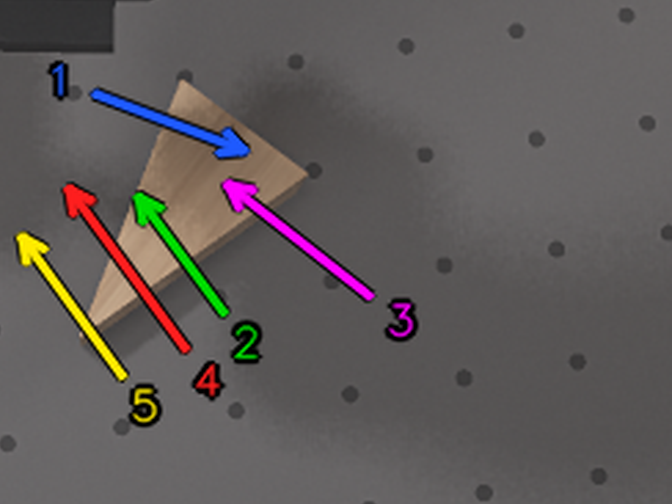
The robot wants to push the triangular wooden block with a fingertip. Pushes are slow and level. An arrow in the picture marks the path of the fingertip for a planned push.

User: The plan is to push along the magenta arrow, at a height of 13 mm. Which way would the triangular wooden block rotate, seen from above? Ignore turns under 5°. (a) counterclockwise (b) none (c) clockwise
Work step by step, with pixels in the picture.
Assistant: The push goes from (369, 295) to (228, 185).
In the picture, it goes mostly left.
The center of mass is at (187, 205).
The push's line passes above the center of mass.
Pushing left, above the center of mass, turns it counterclockwise.
Answer: a
